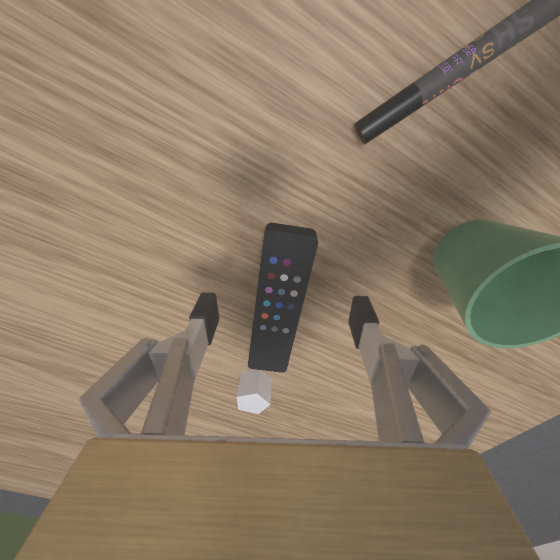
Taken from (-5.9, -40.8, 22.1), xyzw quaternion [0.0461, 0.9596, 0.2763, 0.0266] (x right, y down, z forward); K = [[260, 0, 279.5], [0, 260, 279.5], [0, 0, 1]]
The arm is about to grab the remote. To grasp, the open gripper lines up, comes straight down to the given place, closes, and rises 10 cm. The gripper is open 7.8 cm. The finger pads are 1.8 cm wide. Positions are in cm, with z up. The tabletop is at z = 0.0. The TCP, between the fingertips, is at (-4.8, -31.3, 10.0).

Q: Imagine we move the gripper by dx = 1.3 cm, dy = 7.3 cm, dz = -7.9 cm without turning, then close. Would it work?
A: No

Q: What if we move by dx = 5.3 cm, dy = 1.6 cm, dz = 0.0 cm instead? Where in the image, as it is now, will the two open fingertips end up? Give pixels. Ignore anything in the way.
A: (142, 332) and (264, 335)

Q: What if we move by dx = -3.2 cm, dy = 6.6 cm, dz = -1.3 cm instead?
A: (283, 361) and (386, 364)

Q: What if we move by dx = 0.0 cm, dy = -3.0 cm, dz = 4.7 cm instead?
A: (172, 320) and (378, 325)

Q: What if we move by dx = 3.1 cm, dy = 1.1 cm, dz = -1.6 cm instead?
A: (182, 308) and (298, 311)
